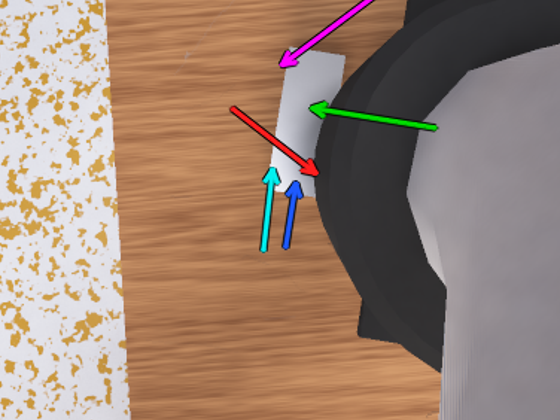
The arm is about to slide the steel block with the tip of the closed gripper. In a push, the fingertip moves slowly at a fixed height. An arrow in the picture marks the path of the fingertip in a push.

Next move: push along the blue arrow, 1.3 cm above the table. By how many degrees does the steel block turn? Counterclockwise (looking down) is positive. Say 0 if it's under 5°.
0
